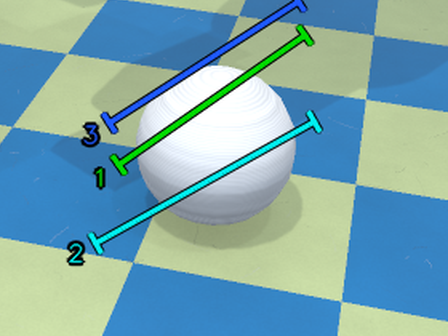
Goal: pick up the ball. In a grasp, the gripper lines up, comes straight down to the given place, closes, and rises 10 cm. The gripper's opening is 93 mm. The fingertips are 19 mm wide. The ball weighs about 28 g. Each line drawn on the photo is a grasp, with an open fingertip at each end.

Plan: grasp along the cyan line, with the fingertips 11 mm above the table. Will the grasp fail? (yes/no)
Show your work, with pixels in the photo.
Open fingertips: [95, 243] and [314, 121]
Way in: clear.
The fingers overlap it by 33 mm from their tips.
Width at the pads: 43 mm
Once gripped, the pads press on it head-on.
Weight: about 28 g
Center of mass: [215, 145], 1 mm horizontally from the middle of where it's gripped
The pads can hold that.
Answer: no
